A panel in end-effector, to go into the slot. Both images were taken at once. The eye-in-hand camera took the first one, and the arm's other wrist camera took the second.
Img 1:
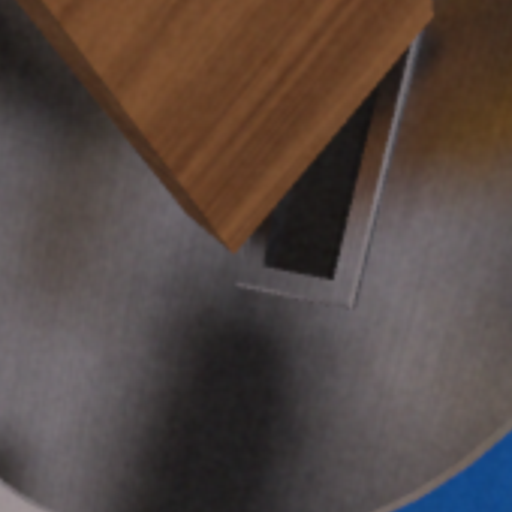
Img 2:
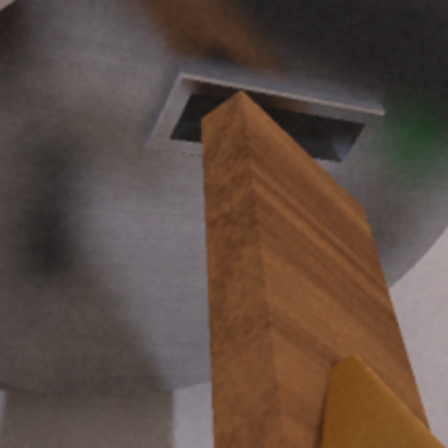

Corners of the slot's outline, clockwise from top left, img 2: [191, 93], [366, 123], [342, 162], [169, 139]
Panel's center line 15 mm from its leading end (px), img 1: [274, 43]
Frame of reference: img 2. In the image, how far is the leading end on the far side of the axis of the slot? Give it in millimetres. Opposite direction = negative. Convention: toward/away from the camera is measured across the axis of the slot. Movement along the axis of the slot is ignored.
1
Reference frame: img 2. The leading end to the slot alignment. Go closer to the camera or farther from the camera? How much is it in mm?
Closer, 1 mm
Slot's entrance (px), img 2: [273, 131]
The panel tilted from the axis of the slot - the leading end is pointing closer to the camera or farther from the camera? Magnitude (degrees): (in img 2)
Farther, 10 degrees
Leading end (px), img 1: [305, 119]
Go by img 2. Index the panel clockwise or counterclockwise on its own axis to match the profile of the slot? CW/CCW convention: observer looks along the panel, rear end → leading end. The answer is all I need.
Counterclockwise
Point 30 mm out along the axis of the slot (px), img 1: [248, 59]
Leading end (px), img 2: [287, 165]
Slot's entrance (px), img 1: [330, 126]
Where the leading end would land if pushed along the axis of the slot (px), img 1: [319, 130]
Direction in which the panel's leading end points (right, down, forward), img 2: [-0.18, -0.52, 0.84]
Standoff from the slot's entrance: 6 mm
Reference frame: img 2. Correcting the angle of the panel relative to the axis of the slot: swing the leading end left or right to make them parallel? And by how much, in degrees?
Left, 10 degrees
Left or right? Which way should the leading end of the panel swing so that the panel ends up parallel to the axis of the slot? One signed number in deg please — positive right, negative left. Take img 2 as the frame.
-10
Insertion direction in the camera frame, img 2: [-0.38, -0.57, 0.73]
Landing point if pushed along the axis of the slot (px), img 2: [273, 137]
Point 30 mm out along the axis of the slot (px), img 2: [356, 298]
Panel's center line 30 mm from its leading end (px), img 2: [321, 345]
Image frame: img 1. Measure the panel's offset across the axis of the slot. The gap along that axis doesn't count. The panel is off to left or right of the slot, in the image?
Left
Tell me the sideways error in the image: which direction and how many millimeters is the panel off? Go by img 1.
Left, 1 mm
